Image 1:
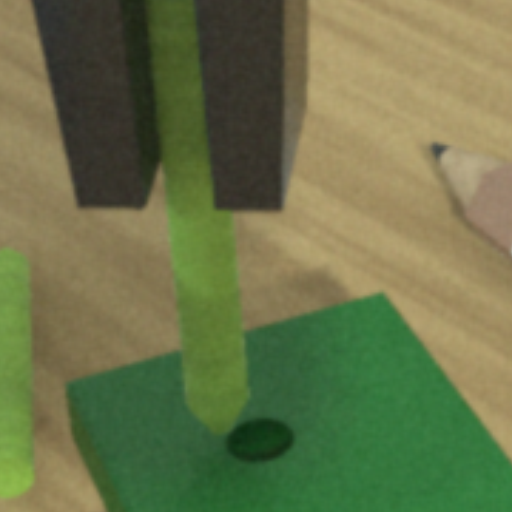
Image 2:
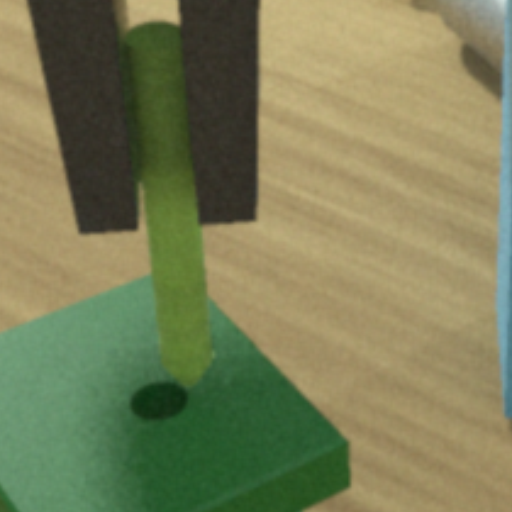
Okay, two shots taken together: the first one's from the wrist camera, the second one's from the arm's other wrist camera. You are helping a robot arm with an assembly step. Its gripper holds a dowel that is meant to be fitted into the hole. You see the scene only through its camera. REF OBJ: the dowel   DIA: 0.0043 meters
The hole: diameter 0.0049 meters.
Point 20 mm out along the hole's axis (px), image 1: (239, 205)
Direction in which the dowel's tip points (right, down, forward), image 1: [-0.01, 0.88, 0.47]
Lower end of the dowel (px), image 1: (220, 427)
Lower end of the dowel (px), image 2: (189, 379)
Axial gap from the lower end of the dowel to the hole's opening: 1.6 mm
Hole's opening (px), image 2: (159, 400)
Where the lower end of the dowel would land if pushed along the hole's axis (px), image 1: (222, 444)
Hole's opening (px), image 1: (260, 440)
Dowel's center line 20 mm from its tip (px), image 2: (170, 191)

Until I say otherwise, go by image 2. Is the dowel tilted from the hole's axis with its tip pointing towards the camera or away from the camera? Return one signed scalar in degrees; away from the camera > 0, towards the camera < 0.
2

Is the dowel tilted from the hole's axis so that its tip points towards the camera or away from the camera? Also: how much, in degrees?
2° away
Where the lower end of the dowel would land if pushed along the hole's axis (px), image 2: (190, 393)

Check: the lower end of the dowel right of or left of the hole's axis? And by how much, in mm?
2.7 mm right

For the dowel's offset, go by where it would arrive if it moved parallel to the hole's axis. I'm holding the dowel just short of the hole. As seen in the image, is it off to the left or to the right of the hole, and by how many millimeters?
To the right, 2.7 mm
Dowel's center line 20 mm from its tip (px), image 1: (197, 183)
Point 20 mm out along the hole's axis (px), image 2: (137, 208)
